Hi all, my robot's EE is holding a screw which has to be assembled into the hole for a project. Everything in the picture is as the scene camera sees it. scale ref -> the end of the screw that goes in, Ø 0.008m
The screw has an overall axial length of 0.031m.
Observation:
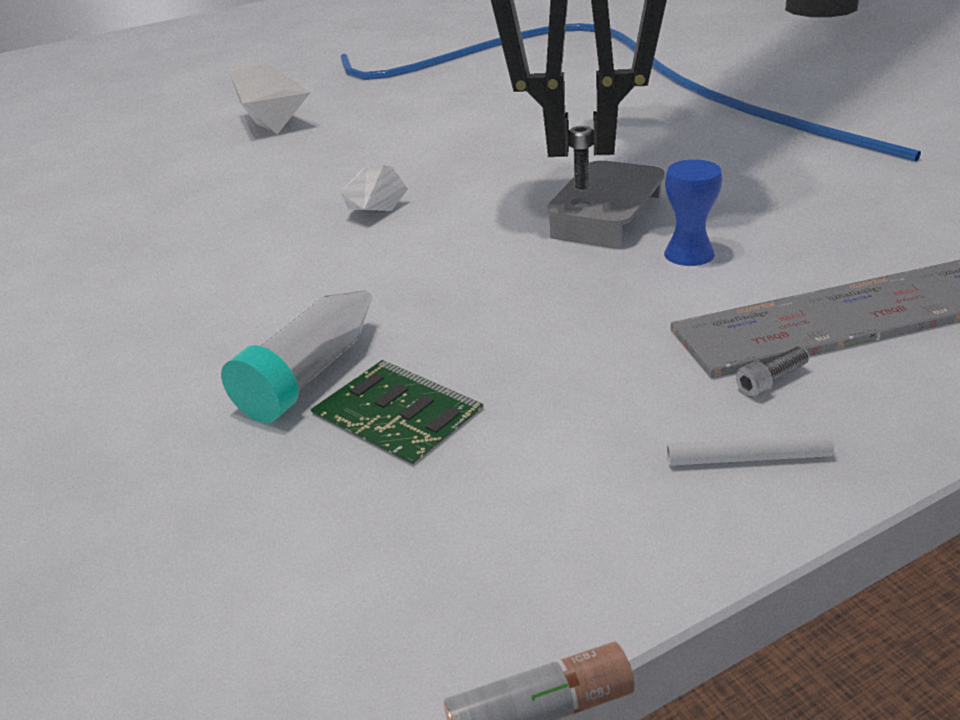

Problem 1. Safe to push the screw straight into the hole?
Yes. It's lined up and straight, so guide it straight in.
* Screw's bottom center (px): (581, 187)
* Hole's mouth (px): (582, 202)
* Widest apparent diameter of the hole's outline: 17 px
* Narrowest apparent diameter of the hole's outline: 7 px
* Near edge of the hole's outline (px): (582, 206)
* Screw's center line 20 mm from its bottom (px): (581, 150)
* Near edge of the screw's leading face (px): (581, 190)
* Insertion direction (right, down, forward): [0.08, 0.82, 0.57]
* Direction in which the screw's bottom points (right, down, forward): [0.08, 0.82, 0.57]
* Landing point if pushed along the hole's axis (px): (582, 202)
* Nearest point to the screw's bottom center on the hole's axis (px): (581, 187)
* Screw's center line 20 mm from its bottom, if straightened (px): (581, 150)
